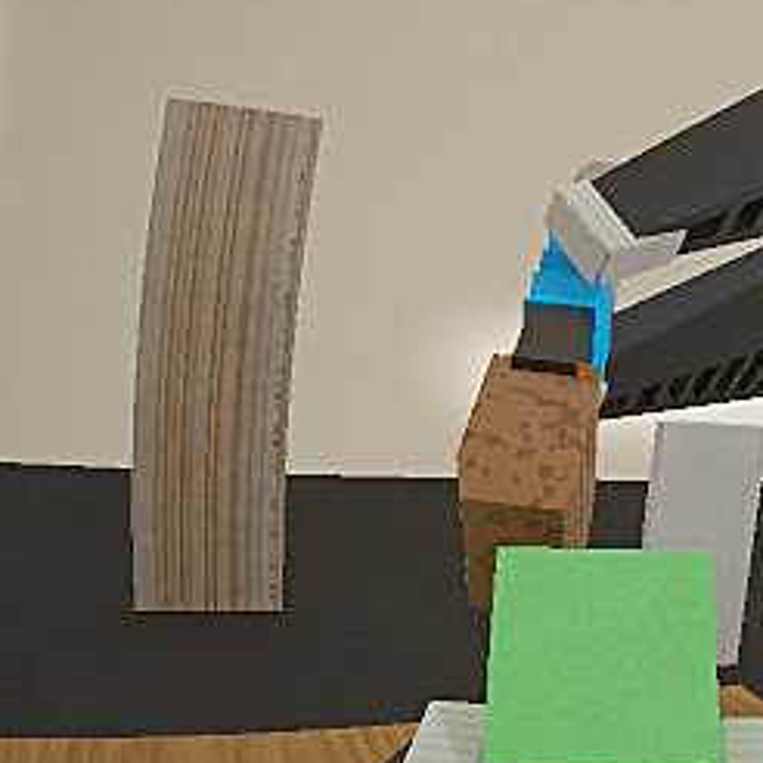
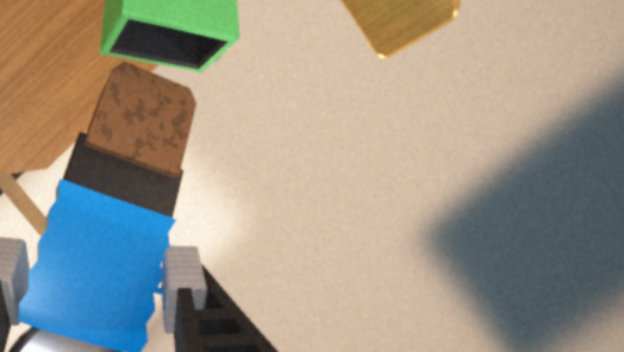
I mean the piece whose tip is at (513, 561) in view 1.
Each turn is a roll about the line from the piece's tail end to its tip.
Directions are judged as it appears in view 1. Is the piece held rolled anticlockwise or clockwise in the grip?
anticlockwise

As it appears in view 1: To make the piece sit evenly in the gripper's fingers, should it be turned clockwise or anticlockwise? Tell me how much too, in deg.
clockwise, 16 degrees
